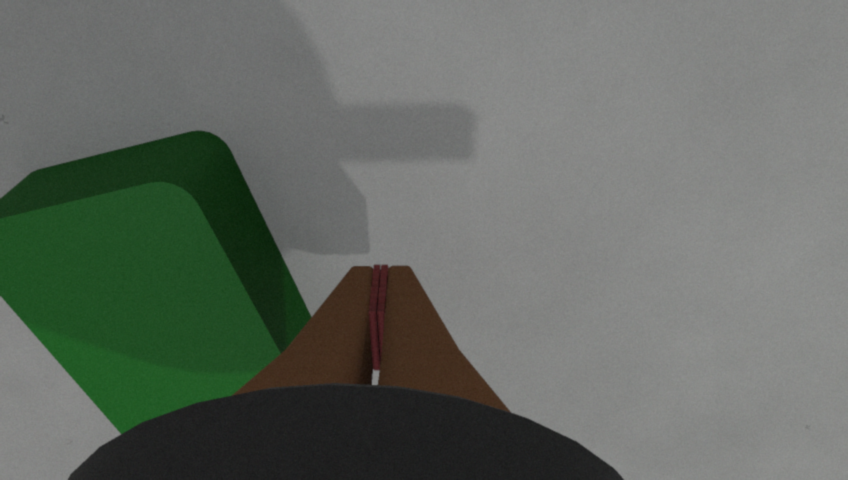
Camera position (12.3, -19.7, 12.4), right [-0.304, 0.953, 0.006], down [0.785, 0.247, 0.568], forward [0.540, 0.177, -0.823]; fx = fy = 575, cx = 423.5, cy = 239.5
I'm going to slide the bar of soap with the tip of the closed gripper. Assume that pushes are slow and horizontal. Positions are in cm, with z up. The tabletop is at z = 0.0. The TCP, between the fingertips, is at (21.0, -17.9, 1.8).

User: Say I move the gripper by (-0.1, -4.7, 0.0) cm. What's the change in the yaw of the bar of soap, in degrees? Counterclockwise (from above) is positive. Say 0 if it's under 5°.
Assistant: 25

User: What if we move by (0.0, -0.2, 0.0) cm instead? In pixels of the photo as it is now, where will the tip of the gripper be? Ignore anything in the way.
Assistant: (373, 290)

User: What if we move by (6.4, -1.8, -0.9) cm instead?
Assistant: (272, 413)

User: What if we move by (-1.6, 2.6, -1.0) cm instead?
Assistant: (502, 245)

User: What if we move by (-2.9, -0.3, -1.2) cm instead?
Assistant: (406, 162)

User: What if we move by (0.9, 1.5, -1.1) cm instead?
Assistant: (431, 303)
